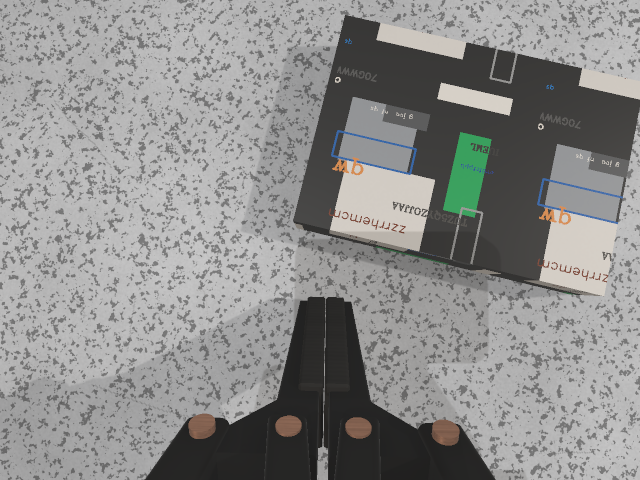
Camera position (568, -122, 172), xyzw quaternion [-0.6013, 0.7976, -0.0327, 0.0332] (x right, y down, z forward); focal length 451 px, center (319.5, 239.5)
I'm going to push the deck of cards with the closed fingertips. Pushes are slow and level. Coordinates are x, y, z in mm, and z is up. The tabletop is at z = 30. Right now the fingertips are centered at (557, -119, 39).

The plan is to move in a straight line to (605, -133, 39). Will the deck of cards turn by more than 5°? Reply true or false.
true
